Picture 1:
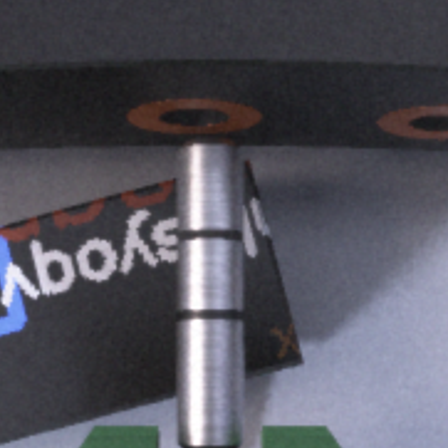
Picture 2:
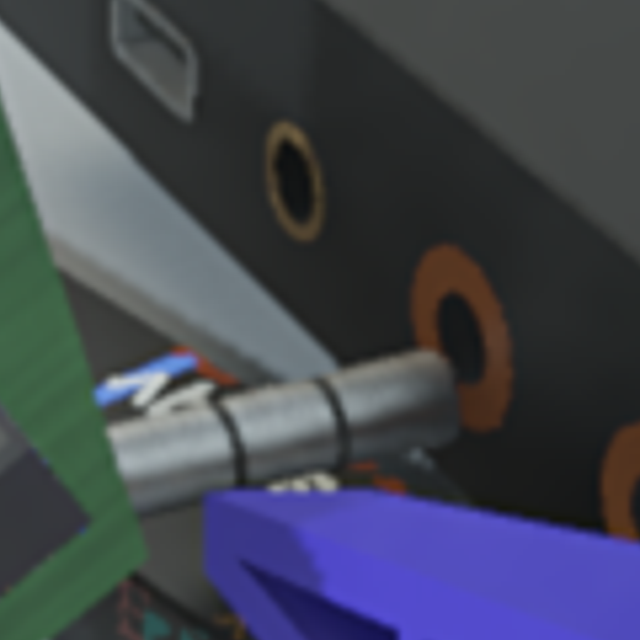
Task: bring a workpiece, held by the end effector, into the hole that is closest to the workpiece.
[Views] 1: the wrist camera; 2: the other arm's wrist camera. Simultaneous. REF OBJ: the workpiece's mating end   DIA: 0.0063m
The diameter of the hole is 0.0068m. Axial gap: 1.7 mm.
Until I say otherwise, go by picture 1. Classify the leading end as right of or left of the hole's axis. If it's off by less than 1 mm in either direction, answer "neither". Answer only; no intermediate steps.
right
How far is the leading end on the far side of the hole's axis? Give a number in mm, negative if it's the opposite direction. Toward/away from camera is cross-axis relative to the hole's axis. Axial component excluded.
+3.1
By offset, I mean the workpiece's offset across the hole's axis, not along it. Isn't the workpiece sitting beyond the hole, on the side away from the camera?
Yes
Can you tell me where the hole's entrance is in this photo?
[194, 117]
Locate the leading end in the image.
[210, 142]
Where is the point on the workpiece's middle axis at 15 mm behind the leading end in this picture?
[210, 295]
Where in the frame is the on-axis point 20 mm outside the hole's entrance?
[194, 328]
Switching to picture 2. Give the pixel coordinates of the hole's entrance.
[461, 338]
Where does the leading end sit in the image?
[447, 393]
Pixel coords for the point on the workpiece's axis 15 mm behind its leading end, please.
[246, 443]
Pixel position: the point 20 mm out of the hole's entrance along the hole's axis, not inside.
[191, 402]
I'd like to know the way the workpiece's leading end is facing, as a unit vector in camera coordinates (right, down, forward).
[0.94, -0.20, 0.27]
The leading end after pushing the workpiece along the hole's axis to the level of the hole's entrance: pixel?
[470, 388]
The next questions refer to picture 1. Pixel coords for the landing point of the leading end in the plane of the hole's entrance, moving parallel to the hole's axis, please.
[210, 125]
